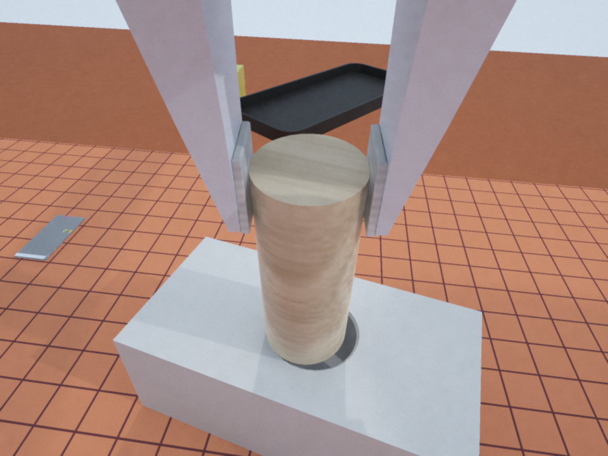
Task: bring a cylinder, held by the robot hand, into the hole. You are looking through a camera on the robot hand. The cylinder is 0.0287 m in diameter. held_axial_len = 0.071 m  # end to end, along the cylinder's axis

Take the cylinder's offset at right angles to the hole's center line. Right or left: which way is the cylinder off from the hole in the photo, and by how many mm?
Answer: Left, 3.2 mm
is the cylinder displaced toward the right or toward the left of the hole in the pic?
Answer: toward the left
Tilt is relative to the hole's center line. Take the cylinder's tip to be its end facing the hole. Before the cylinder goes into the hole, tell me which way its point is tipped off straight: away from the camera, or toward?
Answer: Away
